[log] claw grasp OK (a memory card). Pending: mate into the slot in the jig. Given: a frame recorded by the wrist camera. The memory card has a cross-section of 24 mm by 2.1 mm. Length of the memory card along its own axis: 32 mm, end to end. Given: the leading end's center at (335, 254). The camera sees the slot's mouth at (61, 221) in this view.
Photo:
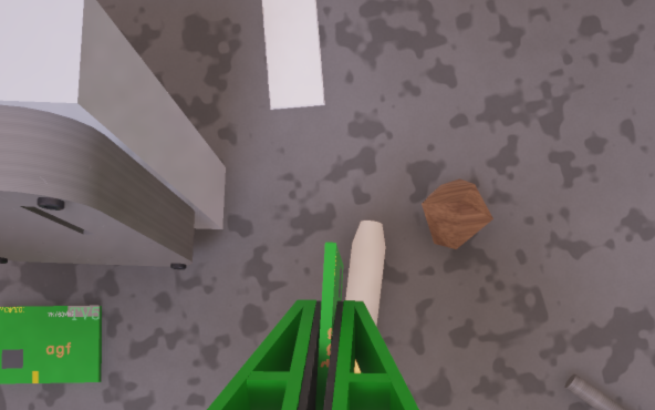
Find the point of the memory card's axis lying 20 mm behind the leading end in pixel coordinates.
(329, 351)
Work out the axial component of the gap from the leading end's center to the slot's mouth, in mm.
4 mm
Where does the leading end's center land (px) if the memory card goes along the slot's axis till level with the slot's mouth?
(336, 232)
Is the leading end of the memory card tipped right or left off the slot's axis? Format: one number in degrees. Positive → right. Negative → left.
1
